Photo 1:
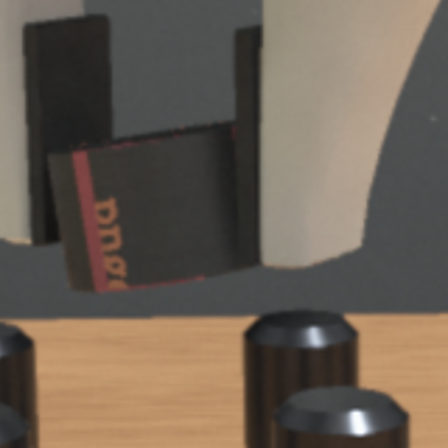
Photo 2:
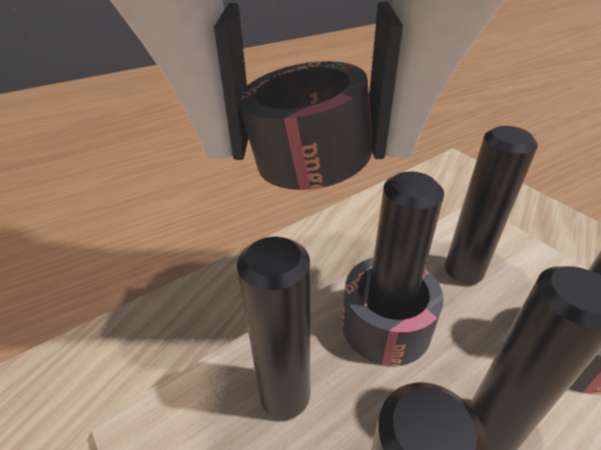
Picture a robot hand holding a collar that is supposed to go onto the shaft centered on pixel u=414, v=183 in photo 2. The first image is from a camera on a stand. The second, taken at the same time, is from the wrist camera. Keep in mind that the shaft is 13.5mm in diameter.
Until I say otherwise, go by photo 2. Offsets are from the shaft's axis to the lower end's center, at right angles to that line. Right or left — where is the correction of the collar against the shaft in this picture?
Right

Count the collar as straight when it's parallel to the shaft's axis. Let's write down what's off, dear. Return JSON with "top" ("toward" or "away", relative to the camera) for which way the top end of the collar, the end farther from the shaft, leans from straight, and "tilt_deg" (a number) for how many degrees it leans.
{"top": "toward", "tilt_deg": 2}

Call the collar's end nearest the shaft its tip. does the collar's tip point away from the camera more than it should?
yes

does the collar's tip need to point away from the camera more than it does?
no

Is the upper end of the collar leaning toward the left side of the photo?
Yes

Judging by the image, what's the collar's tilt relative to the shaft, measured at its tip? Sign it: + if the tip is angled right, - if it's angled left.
9°

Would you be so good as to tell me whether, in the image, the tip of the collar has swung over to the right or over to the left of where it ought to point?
It has swung 9° over to the right.

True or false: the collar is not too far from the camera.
False

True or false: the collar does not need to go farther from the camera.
True
